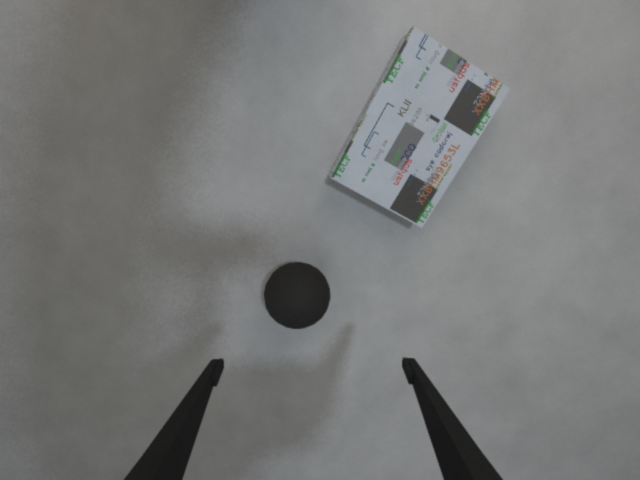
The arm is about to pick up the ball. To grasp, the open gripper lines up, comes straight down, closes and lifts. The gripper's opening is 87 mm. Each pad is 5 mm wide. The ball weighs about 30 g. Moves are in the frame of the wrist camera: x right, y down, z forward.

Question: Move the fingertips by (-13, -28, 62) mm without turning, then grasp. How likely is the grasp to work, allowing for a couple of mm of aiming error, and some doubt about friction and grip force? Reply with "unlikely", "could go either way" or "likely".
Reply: could go either way
